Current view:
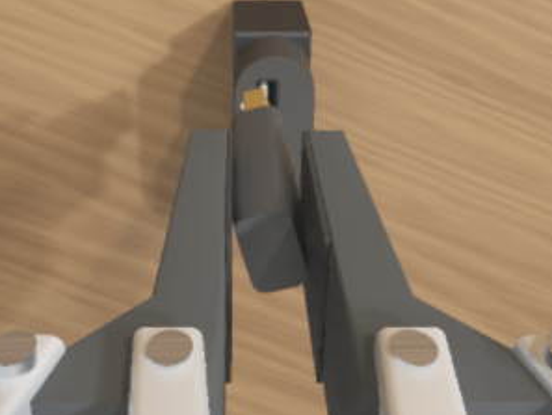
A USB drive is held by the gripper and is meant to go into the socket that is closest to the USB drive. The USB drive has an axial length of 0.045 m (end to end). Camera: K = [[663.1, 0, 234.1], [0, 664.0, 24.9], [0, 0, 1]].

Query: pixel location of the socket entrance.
(267, 105)
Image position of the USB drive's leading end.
(260, 114)
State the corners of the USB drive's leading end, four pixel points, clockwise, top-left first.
(242, 92), (263, 86), (277, 135), (257, 140)
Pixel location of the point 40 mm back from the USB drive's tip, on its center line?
(269, 230)
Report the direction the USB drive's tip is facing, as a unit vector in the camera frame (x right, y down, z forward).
[0.00, -0.33, 0.94]
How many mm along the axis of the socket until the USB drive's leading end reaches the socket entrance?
11.9 mm
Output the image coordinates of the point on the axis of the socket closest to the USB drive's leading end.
(270, 130)
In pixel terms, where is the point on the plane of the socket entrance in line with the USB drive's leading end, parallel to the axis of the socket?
(258, 90)
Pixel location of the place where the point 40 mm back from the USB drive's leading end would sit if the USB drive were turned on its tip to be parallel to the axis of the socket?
(269, 230)
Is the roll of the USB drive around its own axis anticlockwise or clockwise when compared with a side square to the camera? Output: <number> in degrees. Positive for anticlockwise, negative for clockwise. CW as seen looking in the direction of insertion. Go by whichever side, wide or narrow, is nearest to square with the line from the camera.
+11
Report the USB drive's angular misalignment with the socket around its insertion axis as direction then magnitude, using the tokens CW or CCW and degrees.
CCW 16
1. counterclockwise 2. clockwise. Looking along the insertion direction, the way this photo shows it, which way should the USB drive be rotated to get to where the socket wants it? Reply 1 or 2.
2
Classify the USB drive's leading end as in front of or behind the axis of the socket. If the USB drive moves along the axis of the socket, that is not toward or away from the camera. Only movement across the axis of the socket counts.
In front
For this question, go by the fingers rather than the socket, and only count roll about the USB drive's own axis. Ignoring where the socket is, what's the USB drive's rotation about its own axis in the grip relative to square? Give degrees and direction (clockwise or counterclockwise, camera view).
16° counterclockwise
